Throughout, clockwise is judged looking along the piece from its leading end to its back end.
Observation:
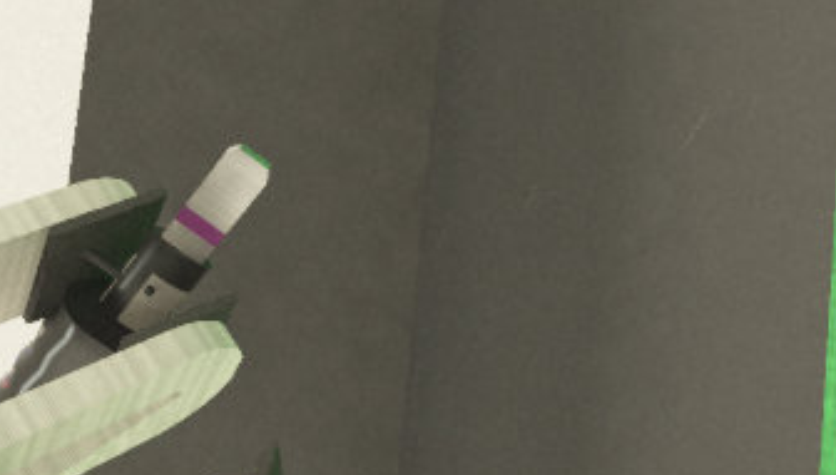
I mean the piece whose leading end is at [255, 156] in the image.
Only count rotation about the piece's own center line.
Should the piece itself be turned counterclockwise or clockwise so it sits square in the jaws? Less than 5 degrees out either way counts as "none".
clockwise
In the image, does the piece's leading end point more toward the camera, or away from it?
toward
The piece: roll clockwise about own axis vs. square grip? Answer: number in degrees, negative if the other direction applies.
-30
